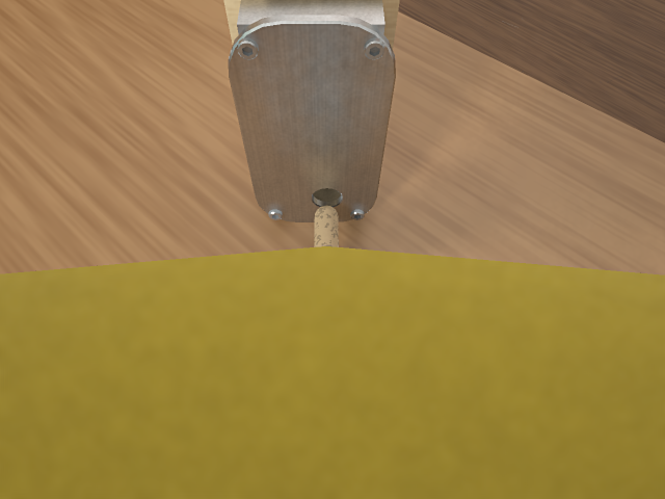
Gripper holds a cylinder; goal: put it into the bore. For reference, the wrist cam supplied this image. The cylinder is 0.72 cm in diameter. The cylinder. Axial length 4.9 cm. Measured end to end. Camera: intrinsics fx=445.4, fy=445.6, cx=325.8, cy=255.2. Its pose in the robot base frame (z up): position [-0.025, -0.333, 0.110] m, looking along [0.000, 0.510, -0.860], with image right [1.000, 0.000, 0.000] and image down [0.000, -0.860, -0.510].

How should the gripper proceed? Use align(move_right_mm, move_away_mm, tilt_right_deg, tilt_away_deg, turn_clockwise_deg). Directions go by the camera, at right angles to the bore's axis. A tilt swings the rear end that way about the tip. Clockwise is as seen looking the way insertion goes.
align(0.2, -3.0, 0, 0, 0)
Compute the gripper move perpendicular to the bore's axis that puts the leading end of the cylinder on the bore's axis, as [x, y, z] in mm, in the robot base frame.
[0.2, 0.0, 3.0]
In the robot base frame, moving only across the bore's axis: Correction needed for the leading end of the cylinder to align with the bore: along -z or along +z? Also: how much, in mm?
3.0 mm +z
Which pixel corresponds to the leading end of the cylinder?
(326, 207)
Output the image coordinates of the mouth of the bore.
(327, 198)
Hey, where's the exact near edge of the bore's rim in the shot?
(327, 189)
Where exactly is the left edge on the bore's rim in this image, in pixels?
(312, 198)
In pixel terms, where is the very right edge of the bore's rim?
(341, 198)
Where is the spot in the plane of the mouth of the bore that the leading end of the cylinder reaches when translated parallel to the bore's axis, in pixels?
(326, 204)
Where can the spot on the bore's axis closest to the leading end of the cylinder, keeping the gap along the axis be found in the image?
(327, 201)
